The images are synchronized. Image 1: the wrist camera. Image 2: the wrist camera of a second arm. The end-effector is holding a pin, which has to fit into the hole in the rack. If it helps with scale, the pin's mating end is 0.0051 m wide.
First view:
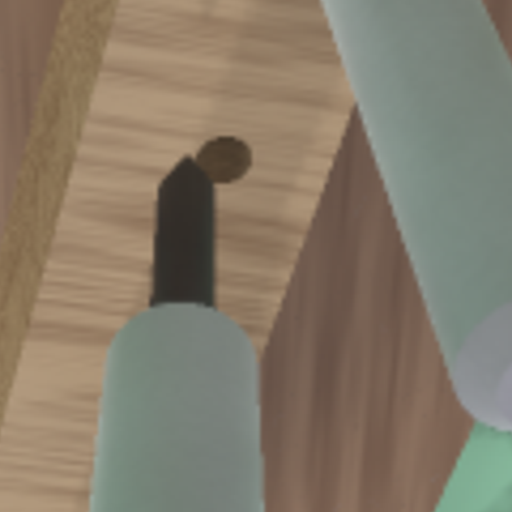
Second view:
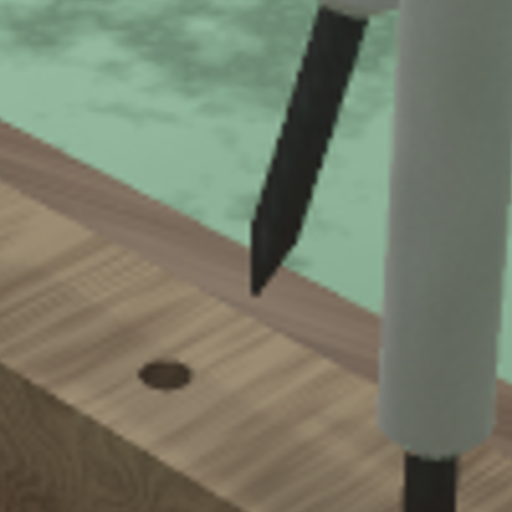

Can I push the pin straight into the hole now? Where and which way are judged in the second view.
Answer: No. Tilt the pin's back end 14 degrees left, pivoting on its tip. Move the pin 9.1 mm left. Then push it straight in.
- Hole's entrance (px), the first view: (223, 160)
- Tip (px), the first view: (187, 158)
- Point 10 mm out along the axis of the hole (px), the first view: (237, 223)
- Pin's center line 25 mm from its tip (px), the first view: (183, 291)
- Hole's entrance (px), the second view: (165, 375)
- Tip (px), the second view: (255, 294)
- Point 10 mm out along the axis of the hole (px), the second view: (166, 294)
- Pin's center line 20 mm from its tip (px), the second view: (307, 129)
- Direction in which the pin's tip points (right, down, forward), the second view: [-0.24, 0.87, 0.44]
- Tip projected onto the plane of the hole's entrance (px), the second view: (252, 375)
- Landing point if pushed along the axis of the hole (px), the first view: (175, 96)
